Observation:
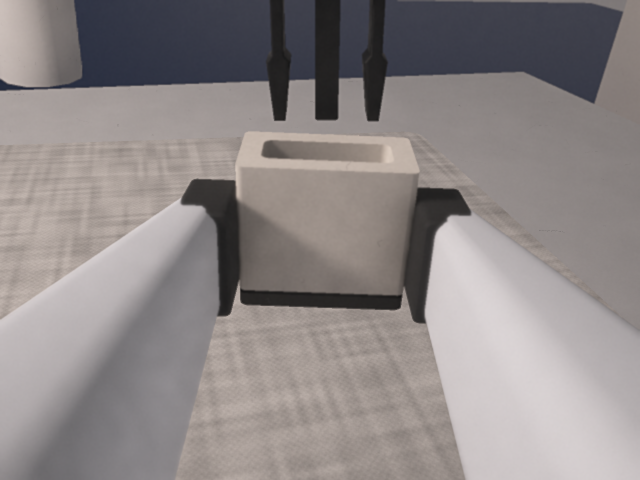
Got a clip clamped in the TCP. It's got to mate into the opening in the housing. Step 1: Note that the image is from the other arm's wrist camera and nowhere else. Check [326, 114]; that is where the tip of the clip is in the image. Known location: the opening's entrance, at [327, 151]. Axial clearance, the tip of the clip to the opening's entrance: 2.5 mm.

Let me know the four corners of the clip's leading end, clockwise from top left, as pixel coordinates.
[276, 108], [375, 109], [379, 121], [273, 121]
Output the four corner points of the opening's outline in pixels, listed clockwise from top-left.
[264, 139], [390, 144], [395, 163], [260, 158]
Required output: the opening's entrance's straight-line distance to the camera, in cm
11.3 cm
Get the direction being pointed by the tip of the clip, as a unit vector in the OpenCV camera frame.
[-0.01, 0.86, 0.50]
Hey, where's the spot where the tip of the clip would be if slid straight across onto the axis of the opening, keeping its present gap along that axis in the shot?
[328, 138]
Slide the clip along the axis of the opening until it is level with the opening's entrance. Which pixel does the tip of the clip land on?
[325, 126]
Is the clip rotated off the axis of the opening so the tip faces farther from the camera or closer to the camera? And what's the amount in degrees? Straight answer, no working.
0.3° closer
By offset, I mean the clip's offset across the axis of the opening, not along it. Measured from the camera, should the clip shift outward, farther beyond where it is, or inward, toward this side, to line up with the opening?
Inward
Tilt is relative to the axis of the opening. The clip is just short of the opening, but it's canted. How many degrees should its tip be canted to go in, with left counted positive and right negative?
+2.1°
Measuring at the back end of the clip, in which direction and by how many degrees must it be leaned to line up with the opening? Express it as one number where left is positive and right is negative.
-2.1°
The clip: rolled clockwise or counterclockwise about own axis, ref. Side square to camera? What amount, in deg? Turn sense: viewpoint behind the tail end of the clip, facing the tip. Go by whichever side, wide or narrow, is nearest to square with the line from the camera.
0.9° counterclockwise
